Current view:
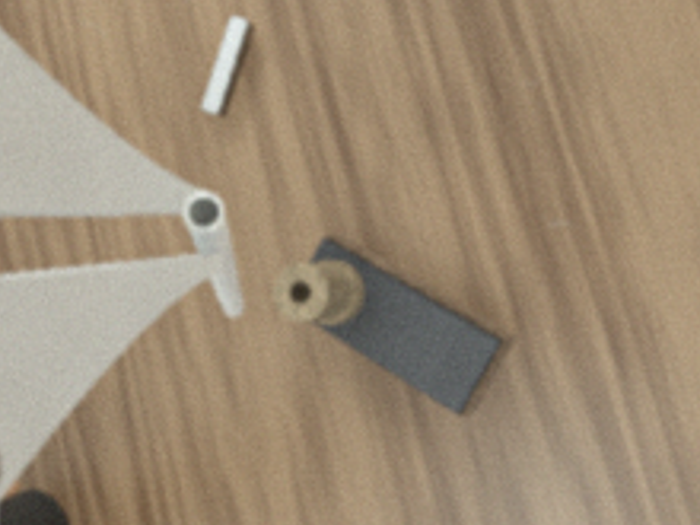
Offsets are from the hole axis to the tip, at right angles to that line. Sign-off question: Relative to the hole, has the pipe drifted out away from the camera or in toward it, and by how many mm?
Out away from the camera, 14 mm
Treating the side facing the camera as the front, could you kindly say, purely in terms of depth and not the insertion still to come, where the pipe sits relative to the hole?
Behind it
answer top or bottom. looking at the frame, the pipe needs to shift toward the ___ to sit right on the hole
top
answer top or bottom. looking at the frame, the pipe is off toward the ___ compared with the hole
bottom
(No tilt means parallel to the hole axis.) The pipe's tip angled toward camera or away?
away
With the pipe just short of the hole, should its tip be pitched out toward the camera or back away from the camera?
Out toward the camera
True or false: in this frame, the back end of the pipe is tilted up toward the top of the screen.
True
